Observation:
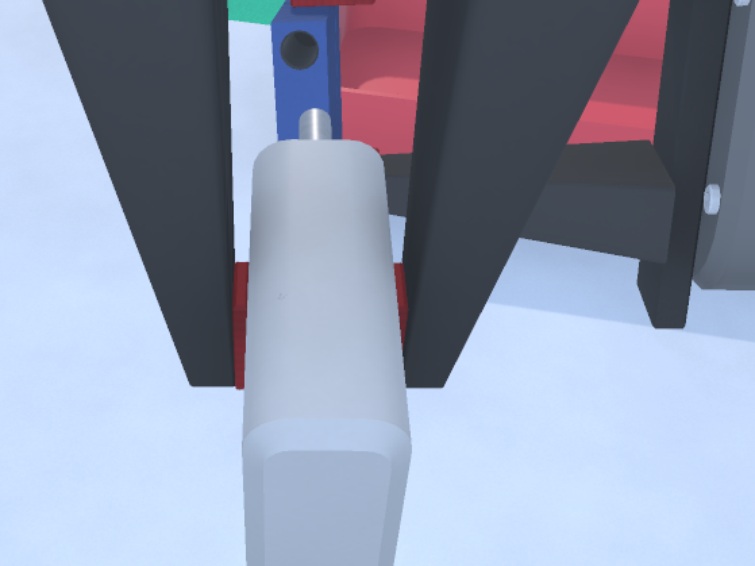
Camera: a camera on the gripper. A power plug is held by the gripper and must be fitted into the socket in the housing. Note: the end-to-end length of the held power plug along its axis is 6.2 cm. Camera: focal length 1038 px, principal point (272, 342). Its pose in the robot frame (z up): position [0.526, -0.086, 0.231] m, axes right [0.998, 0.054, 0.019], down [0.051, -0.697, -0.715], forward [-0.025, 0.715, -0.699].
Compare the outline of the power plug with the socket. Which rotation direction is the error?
Clockwise
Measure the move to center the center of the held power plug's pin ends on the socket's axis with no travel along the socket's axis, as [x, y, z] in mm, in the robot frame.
[-5.2, 0.6, 0.4]
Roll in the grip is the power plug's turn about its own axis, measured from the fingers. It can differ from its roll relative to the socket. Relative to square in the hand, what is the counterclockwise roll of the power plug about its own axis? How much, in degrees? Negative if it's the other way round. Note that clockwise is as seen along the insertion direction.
0
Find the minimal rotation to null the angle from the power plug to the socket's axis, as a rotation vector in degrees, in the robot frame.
[-18, 0, -8]
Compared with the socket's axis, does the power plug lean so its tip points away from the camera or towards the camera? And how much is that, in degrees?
Towards, 16°
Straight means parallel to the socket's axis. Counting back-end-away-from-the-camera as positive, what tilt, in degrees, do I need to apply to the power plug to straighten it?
-16 degrees
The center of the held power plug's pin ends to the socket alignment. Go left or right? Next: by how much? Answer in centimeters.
Left, 0.51 cm
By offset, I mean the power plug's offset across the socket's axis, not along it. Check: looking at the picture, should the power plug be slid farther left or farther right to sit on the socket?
Farther left
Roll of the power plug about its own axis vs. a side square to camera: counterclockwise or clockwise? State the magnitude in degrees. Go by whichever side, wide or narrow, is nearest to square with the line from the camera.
Clockwise, 3°
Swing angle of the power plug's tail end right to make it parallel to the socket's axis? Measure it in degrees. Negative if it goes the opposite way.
-12
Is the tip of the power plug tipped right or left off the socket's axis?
Left
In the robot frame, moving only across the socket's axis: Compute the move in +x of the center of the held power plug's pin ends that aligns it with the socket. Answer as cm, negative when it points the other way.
-0.52
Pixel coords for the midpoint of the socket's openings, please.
(302, 106)
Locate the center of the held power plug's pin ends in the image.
(313, 175)
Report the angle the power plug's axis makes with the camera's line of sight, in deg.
38°
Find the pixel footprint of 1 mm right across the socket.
5.9
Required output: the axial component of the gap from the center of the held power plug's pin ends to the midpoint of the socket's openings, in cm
3.22 cm
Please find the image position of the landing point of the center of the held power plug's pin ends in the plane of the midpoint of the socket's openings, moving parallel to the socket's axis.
(332, 111)
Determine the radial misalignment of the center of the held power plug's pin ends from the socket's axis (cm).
0.52 cm
